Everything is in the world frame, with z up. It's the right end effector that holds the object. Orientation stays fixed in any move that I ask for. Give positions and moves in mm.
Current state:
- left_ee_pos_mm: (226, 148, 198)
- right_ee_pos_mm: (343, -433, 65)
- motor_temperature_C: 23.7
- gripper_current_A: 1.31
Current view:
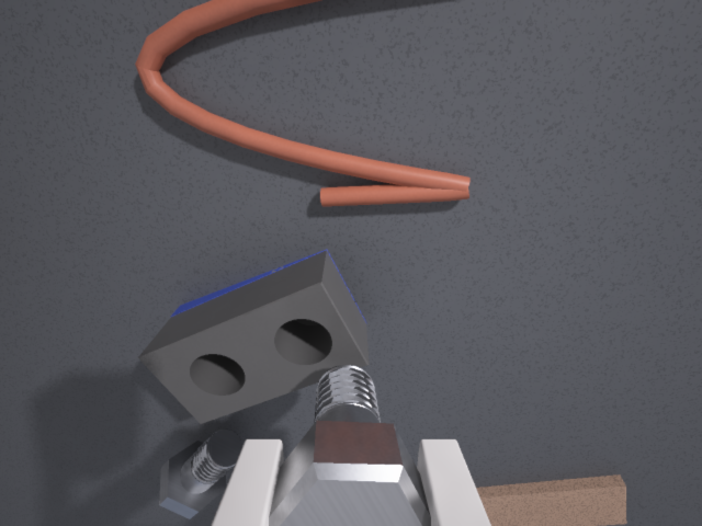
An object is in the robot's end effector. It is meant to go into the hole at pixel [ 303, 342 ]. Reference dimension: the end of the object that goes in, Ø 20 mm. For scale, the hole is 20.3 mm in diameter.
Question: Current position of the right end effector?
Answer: (343, -433, 65)
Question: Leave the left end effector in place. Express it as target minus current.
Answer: (0, 0, 0)
